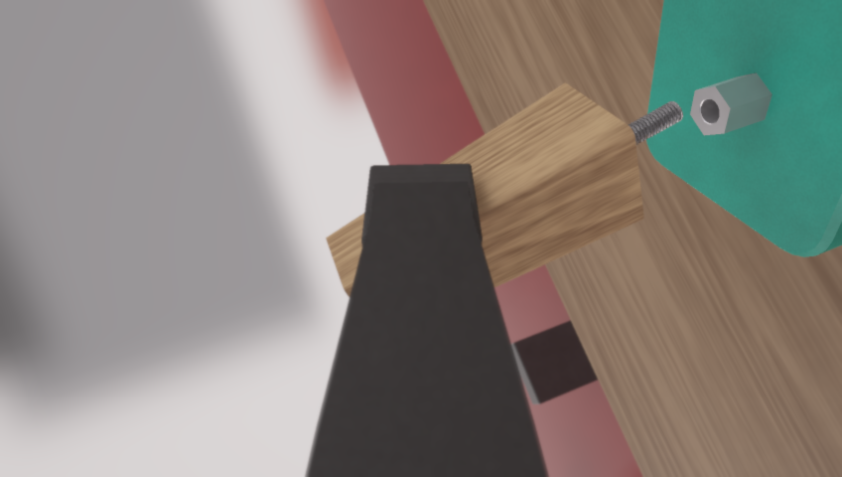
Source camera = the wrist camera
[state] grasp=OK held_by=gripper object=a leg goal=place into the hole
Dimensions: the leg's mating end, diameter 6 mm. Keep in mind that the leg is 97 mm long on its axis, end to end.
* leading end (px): (676, 110)
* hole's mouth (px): (709, 111)
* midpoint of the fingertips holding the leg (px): (421, 240)
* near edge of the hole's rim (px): (718, 108)
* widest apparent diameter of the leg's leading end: 22 px
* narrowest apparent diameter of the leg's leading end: 12 px
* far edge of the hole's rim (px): (700, 114)
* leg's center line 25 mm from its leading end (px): (593, 156)
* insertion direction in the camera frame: [0.93, -0.32, 0.18]
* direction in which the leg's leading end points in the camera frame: [0.88, -0.48, 0.02]
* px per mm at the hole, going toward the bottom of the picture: 3.7
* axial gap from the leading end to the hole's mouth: 11.5 mm
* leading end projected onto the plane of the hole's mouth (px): (712, 98)
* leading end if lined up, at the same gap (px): (673, 123)
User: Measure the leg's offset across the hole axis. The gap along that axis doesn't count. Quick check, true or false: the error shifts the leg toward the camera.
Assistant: True
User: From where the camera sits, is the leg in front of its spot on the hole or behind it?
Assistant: in front
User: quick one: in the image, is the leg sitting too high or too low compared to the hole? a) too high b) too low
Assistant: a
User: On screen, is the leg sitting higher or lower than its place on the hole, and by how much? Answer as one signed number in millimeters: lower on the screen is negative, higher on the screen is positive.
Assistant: +3.0 mm
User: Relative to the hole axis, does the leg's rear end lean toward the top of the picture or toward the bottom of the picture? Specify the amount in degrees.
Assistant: 10° down
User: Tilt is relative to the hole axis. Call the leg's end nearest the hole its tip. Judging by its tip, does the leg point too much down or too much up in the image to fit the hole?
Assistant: up
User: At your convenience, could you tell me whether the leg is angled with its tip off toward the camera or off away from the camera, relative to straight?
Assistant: Toward
